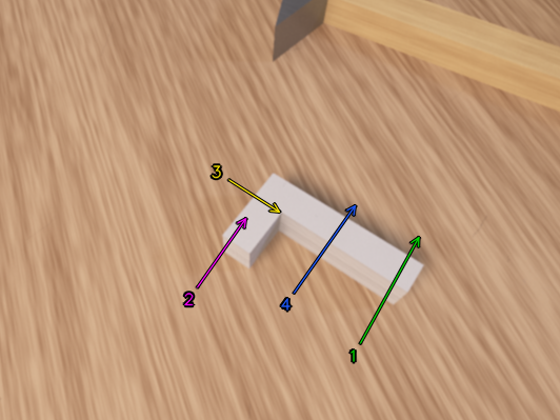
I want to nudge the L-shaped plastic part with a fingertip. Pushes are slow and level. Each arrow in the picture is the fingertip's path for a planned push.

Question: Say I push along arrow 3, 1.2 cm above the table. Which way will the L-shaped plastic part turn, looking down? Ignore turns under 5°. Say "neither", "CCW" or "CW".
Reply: neither
